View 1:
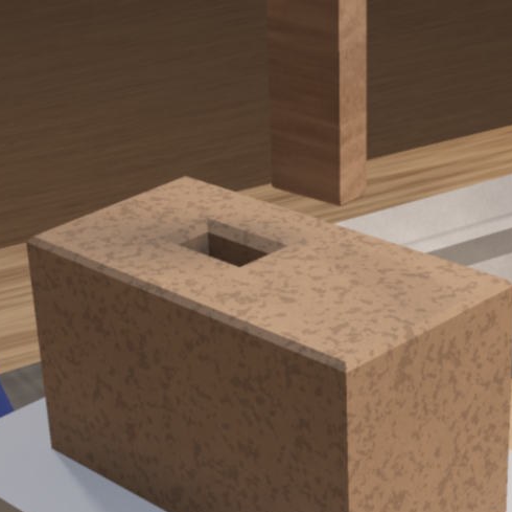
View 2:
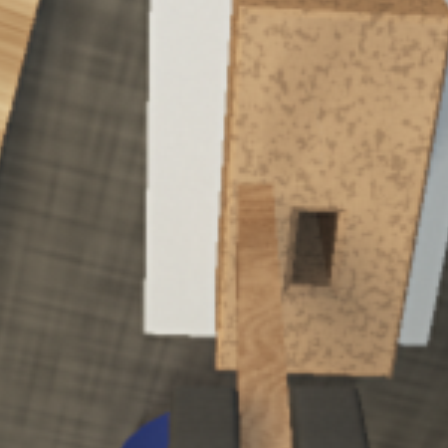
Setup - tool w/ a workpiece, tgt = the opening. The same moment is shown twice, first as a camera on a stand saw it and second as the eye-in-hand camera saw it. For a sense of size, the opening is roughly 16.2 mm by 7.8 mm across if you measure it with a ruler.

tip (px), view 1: [318, 192]
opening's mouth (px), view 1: [223, 241]
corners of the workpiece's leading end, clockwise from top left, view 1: [275, 188], [297, 178], [362, 196], [340, 206]
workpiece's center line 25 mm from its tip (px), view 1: [316, 41]
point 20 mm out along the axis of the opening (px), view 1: [216, 126]
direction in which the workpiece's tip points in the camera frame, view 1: [0.08, 0.88, 0.47]
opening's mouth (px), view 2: [315, 253]
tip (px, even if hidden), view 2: [254, 220]
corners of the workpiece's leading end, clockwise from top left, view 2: [239, 185], [270, 185], [268, 254], [238, 254]
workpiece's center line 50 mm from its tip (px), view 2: [259, 366]
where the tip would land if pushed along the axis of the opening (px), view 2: [253, 204]
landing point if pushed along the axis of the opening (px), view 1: [319, 231]

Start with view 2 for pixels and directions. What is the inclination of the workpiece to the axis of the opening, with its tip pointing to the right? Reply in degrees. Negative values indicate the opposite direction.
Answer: 1

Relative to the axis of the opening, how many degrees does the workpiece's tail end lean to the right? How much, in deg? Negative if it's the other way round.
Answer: -1

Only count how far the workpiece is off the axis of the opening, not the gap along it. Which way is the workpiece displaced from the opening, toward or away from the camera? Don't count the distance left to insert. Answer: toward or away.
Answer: toward

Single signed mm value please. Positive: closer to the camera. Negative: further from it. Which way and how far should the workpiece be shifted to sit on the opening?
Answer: -12.1

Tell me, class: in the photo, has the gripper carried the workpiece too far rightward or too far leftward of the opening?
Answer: It has carried it too far leftward.

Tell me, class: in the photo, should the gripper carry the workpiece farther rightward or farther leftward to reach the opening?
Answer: It should carry it farther rightward.

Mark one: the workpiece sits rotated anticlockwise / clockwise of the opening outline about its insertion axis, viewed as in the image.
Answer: anticlockwise

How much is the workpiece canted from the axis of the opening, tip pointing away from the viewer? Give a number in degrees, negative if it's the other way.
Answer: 0

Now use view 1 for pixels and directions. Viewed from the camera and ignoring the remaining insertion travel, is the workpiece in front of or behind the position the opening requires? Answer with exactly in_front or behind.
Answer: behind

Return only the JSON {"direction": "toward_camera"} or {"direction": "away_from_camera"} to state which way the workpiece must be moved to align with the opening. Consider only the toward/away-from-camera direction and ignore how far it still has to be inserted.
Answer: {"direction": "toward_camera"}
